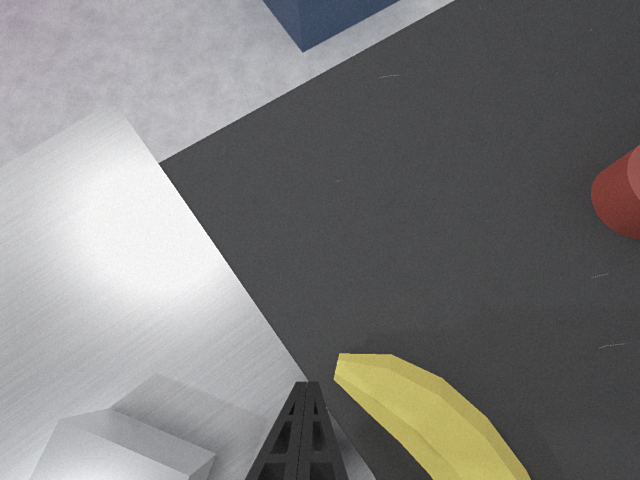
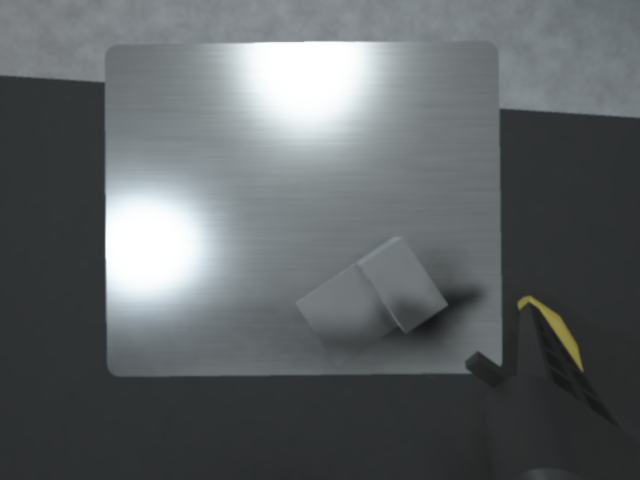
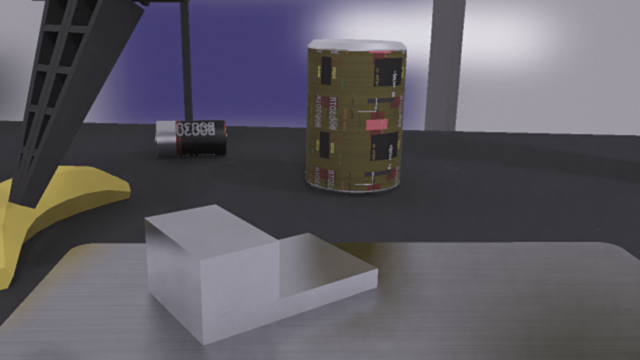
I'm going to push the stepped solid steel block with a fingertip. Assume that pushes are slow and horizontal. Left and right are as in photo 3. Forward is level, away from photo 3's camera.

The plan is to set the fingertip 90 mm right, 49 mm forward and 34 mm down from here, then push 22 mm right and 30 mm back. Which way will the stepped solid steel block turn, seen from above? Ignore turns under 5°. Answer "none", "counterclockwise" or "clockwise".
clockwise
